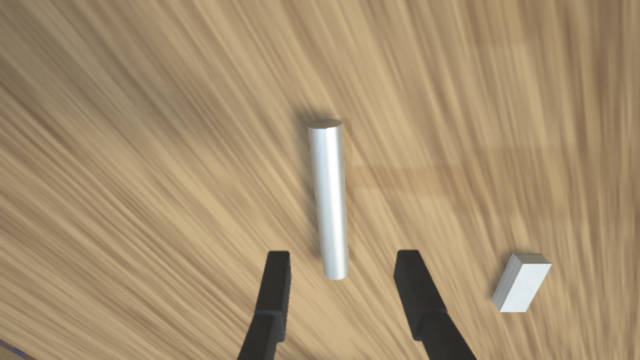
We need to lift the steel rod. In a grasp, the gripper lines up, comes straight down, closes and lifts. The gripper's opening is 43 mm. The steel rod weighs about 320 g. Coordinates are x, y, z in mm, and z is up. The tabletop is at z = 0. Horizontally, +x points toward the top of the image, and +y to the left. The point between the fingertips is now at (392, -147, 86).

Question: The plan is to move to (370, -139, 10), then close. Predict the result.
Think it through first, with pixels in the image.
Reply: Open fingertips: (291, 208) and (352, 207)
Their height above the table: 10 mm
Way in: clear.
The fingers overlap it by 11 mm from their tips.
Width at the pads: 21 mm
Once gripped, the pads press on it head-on.
Weight: about 320 g
Center of mass: (331, 207), 1 mm horizontally from the middle of where it's gripped
The pads can hold that.
Answer: It's held firmly, and lifts cleanly.
